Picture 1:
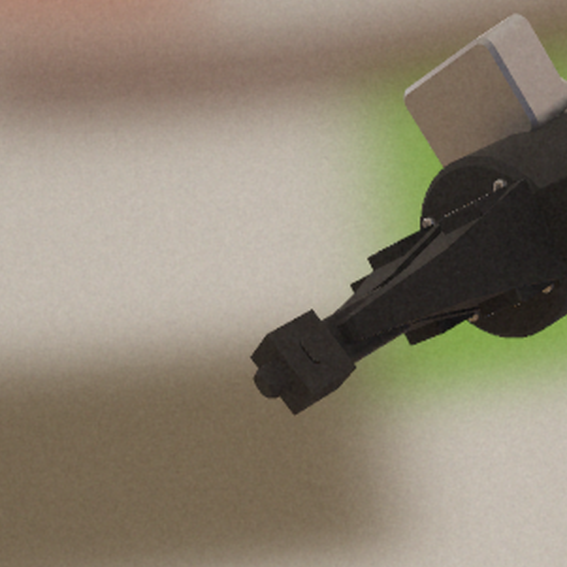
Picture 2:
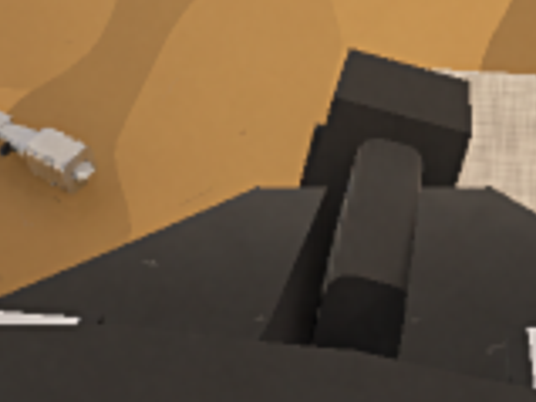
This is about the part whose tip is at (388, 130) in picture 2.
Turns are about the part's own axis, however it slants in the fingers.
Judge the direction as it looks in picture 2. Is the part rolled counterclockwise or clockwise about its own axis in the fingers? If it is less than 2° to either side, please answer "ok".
clockwise
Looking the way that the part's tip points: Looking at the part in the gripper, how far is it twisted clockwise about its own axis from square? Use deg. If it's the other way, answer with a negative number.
16
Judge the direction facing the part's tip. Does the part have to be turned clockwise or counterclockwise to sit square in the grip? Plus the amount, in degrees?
clockwise, 16°
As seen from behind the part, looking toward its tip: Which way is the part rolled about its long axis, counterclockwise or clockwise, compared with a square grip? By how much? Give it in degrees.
clockwise, 16°
